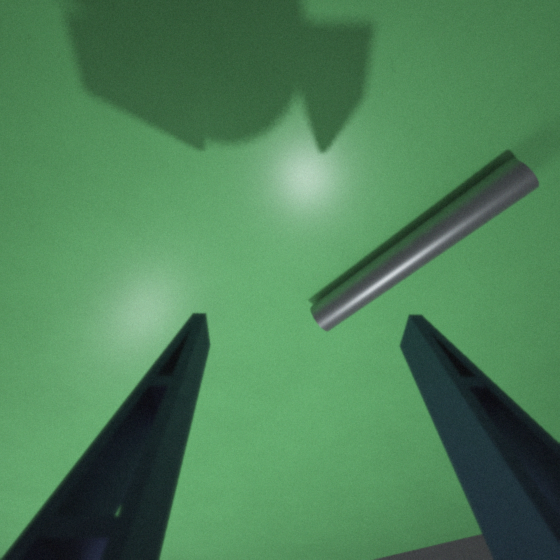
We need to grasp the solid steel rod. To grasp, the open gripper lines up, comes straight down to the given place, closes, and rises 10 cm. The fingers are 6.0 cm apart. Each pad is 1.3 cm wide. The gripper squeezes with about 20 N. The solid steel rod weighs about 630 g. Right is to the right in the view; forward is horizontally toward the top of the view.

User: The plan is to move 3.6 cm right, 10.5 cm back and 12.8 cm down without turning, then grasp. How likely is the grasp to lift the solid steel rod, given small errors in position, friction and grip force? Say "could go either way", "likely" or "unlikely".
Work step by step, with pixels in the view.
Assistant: Open fingertips: [294, 324] and [366, 324]
Their height above the table: 1.2 cm
Way in: clear.
The fingers overlap it by 1.2 cm from their tips.
They meet a corner or a slope.
That's too steep for friction to hold.
Answer: unlikely

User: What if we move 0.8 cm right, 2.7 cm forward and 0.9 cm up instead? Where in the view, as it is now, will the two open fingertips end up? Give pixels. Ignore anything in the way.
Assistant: [220, 266] and [473, 269]

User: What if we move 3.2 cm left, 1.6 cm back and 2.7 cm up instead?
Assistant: [71, 448] and [306, 448]
